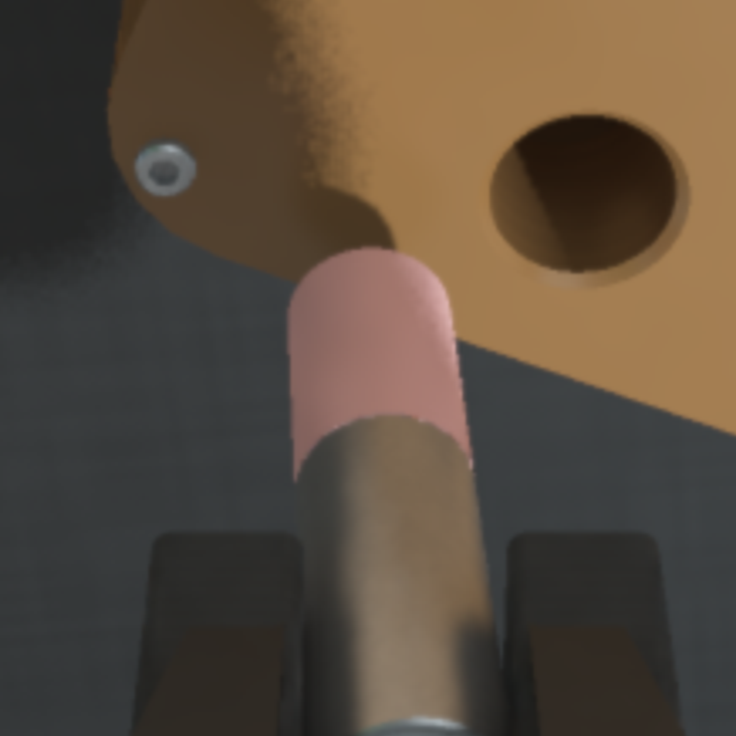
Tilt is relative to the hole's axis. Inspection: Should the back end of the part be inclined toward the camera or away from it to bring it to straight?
The back end should be inclined 2° away from the camera.
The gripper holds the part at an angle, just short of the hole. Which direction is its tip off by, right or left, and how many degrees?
Left, 2 degrees
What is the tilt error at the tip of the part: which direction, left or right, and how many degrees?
Left, 2°
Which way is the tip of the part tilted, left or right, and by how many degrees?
Left, 2 degrees
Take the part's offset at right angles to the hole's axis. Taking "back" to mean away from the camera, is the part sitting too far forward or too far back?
too far back
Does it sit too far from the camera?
Yes.
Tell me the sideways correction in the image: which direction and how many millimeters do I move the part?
Right, 15 mm
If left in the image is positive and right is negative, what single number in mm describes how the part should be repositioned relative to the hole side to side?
-15 mm
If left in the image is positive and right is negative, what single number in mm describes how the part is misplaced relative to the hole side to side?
+15 mm
